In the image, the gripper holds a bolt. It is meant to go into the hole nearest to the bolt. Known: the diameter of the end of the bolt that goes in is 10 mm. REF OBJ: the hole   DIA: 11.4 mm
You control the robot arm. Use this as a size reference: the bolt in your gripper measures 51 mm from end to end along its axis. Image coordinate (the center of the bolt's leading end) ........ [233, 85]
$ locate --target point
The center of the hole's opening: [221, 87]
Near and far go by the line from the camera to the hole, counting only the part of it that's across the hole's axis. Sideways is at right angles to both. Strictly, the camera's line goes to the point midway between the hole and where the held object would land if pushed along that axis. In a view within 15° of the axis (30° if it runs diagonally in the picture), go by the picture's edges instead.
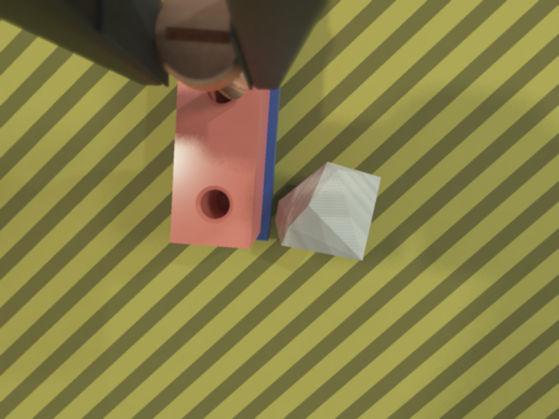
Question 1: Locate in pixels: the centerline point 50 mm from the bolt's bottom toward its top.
[198, 36]
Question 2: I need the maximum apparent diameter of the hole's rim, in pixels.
32 px
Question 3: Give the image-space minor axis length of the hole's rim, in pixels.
31 px
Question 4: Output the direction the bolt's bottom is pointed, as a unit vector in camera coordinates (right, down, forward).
[0.00, -0.17, 0.99]
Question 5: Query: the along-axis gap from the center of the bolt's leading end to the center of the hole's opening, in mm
6.6 mm
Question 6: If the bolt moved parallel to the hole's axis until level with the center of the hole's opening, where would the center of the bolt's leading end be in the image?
[236, 90]
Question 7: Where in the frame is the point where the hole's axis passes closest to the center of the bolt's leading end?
[217, 81]
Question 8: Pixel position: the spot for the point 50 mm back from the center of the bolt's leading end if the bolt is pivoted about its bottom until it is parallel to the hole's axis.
[192, 11]
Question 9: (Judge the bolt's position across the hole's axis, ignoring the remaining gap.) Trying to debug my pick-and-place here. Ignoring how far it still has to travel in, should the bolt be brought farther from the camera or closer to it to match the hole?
Farther
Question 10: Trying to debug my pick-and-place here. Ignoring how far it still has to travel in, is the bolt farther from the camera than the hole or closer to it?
Closer
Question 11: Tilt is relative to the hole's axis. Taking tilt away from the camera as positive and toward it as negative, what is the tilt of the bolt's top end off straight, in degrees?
-5°
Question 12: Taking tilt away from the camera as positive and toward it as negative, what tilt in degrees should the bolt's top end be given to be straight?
+5°
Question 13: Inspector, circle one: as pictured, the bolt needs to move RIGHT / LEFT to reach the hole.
Left
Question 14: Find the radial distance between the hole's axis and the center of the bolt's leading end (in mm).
5.6 mm
